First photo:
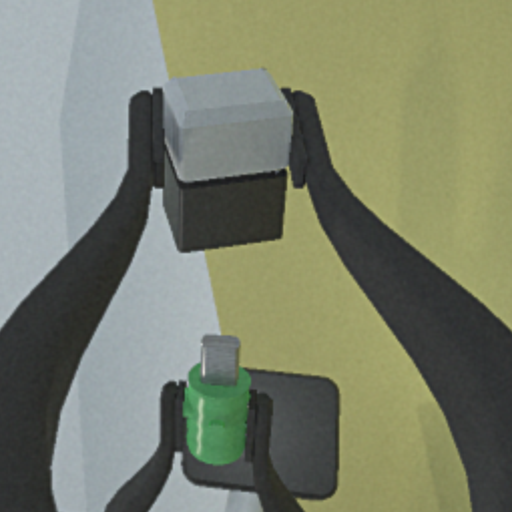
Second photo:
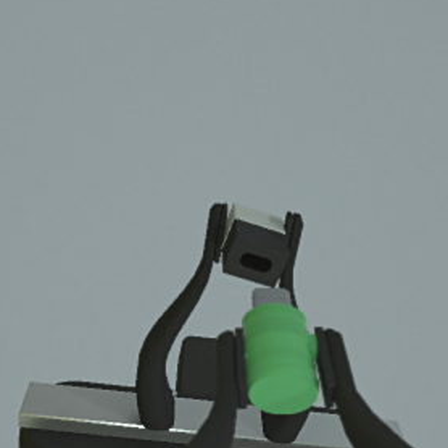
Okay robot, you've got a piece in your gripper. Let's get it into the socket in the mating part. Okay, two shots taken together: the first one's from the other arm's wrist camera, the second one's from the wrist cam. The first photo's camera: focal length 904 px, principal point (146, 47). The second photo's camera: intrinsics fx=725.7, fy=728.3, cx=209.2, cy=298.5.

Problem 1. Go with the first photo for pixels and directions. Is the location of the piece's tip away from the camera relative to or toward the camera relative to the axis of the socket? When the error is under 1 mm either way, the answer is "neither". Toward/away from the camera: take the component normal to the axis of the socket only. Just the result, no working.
away

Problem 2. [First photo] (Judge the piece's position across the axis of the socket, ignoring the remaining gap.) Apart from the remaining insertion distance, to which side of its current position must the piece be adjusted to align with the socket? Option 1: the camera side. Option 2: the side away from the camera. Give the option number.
1

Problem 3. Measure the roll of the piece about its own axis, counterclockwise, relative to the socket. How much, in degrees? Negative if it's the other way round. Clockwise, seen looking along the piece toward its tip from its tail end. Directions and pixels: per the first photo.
17

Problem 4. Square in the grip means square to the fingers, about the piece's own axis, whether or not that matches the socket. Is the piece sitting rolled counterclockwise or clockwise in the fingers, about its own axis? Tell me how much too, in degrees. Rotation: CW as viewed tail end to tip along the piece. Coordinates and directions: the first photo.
4° clockwise

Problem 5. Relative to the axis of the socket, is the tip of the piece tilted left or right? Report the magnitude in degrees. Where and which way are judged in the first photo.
0°

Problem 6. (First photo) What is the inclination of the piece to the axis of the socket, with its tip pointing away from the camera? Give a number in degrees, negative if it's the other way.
0

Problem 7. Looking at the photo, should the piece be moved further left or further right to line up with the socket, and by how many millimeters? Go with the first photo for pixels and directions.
Further left, 1 mm

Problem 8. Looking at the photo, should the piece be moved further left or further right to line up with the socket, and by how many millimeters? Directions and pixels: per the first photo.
Further left, 1 mm

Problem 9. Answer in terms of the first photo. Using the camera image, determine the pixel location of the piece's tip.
(220, 341)

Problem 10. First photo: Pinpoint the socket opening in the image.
(221, 220)

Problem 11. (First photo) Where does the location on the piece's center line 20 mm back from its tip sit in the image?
(217, 408)

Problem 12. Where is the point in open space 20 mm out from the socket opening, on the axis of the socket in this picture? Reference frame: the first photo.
(217, 313)

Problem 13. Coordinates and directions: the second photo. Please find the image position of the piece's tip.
(270, 294)

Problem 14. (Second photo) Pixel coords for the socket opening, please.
(255, 263)

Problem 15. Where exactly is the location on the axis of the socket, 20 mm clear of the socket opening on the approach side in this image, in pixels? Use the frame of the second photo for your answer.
(259, 301)

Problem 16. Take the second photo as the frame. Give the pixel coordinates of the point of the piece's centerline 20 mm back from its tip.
(277, 351)

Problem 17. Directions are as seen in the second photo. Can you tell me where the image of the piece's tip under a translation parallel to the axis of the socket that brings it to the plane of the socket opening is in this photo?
(257, 198)

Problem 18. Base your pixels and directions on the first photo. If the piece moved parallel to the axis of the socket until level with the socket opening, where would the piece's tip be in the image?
(230, 145)

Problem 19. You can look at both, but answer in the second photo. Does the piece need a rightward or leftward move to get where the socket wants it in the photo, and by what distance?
Leftward, 3 mm
